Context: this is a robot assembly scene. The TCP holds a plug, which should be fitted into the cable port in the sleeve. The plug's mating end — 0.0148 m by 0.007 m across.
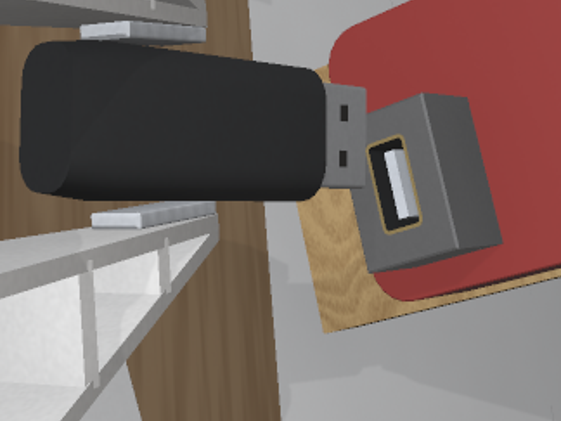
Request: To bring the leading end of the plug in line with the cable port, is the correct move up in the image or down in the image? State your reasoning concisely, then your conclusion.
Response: Tip at (349, 138), cable port at (393, 184)
Gap along the axis ≈ 24.8 mm
Pushed straight in, it lands at (439, 142)
Its miss has a component of 42.9 px up in the image
Scale that way ≈ 5.91 px/mm
Offset = 42.9 / 5.91 = 7.3 mm
=> down

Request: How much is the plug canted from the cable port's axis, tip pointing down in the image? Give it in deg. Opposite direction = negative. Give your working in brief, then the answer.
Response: Tip at (349, 138)
50 mm back along its center line: (47, 117)
If it were straight, that would be at (74, 127)
The difference has a component of 10.7 px up in the image
At about 8.98 px/mm, that's 10.7 / 8.98 = 1.2 mm
Its rear end leans asin(1.2 / 50) = 1° that way, so its tip points down in the image
=> +1

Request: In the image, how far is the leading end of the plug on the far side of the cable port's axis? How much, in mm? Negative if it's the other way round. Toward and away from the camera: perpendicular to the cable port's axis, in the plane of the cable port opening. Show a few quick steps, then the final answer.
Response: Tip at (349, 138), cable port at (393, 184)
Gap along the axis ≈ 24.8 mm
Pushed straight in, it lands at (439, 142)
Its miss has a component of 45.0 px toward the camera
Scale that way ≈ 4.92 px/mm
Offset = 45.0 / 4.92 = 9.1 mm
=> -9.1

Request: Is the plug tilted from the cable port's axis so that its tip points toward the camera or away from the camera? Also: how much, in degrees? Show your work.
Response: If it were straight, the plug would be seen about 37° from end-on
It's seen about 43° from end-on
Its rear end leans 43 - 37 = 6° away from the camera, so its tip points toward the camera
=> 6° toward

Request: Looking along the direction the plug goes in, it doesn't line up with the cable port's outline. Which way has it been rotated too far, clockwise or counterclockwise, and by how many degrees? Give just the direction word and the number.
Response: clockwise 15

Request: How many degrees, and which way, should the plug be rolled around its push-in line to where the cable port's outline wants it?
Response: 15° counterclockwise.

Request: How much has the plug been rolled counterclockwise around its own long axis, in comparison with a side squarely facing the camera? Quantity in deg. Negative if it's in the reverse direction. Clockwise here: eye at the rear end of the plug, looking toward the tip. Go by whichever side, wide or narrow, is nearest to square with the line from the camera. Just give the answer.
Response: +5

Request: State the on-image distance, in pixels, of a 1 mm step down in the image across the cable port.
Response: 5.8

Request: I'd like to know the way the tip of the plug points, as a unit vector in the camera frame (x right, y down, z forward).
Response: [0.65, 0.06, 0.76]
